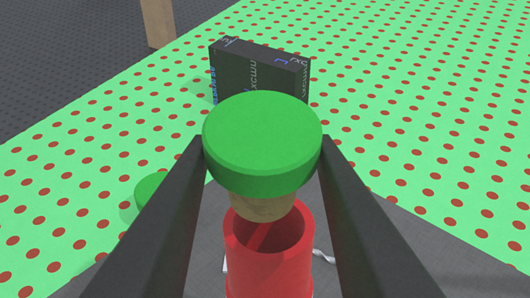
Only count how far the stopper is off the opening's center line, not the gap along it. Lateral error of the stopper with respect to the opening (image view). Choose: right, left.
Left

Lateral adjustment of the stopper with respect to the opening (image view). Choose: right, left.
Right

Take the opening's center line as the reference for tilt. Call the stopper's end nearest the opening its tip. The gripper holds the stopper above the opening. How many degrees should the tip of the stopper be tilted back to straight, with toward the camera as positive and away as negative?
+7°

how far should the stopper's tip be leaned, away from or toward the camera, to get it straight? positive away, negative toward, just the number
-7°

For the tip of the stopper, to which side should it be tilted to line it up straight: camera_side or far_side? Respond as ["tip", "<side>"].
["tip", "camera_side"]

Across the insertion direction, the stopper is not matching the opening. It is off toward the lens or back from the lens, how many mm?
Back from the lens, 3.8 mm.

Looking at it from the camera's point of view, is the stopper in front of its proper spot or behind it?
behind

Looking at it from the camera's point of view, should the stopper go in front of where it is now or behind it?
front
